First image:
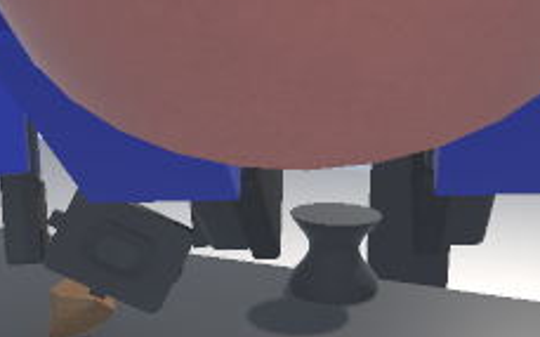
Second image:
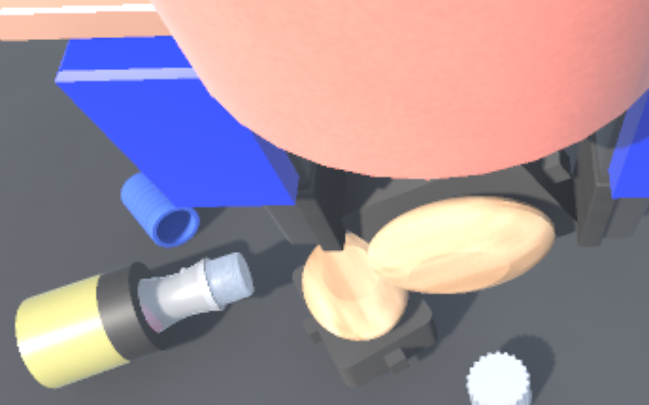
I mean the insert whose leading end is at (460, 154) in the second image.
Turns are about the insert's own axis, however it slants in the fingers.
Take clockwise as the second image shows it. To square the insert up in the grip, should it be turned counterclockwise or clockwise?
Clockwise

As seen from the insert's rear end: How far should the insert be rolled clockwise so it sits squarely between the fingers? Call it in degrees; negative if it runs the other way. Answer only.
+31

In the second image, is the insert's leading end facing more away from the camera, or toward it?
Away

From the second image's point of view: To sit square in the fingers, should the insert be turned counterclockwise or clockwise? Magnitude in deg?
Clockwise, 31°

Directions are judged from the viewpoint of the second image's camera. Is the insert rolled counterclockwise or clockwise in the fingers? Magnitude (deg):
Counterclockwise, 31°
